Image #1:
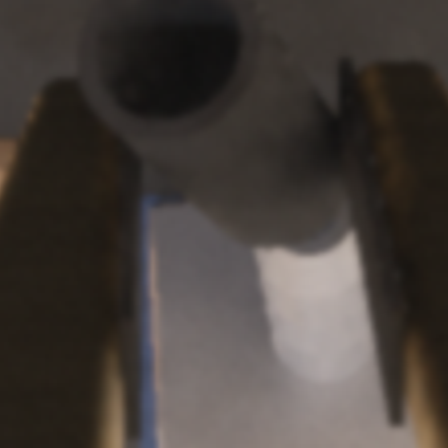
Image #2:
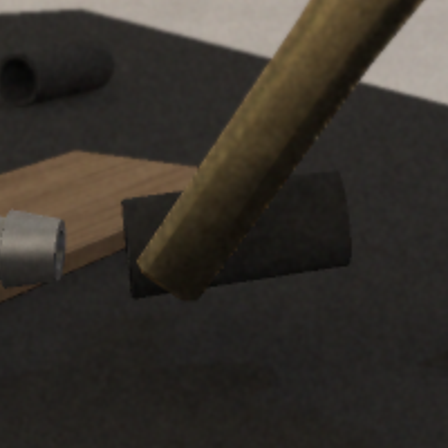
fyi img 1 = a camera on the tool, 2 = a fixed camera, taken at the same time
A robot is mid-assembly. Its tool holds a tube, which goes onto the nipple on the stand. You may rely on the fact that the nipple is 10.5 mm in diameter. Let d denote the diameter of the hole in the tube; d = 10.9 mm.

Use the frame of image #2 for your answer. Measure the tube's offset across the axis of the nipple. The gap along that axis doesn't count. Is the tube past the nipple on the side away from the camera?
Yes
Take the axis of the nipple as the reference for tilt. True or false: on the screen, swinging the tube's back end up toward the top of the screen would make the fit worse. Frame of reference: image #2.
True
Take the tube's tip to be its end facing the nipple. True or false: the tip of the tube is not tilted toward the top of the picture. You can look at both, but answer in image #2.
True
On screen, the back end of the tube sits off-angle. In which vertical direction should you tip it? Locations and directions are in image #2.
Down
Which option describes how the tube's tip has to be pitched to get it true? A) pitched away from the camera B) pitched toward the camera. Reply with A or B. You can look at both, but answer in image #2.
A
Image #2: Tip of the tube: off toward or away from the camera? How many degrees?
Toward, 9°
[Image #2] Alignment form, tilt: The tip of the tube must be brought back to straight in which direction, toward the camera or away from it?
The tip must be brought back 9° away from the camera.
